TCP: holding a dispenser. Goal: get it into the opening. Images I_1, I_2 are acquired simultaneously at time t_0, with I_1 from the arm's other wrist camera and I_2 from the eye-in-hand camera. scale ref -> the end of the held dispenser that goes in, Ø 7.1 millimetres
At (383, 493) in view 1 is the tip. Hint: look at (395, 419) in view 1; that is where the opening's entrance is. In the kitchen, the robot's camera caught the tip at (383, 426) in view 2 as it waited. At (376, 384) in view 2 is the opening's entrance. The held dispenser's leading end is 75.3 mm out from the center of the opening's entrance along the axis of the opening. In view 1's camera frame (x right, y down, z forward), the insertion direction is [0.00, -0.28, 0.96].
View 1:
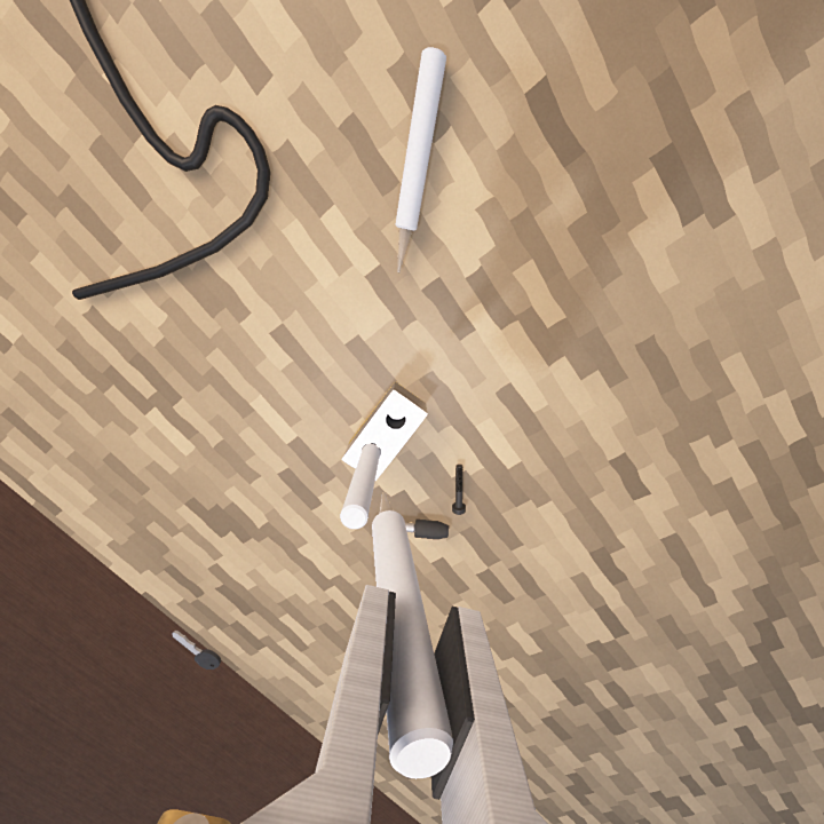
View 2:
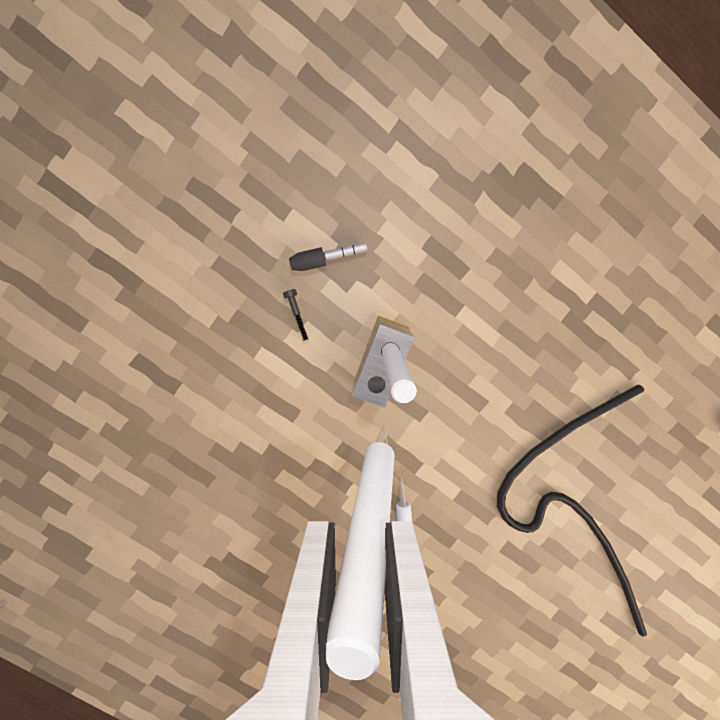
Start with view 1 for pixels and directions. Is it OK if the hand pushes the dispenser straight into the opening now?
No. Swing the dispenser's tail end 8° to the left, pivoting on its tip. Move the dispenser 8 mm toward the viewer. Then guide it straight in.
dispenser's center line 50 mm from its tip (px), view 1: (396, 579)
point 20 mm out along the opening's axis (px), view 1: (394, 430)
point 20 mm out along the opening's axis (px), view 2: (378, 396)
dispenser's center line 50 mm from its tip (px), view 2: (372, 503)
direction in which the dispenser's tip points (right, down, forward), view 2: [0.13, -0.30, 0.94]
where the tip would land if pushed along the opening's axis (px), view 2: (376, 373)
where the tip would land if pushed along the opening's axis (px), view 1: (392, 431)
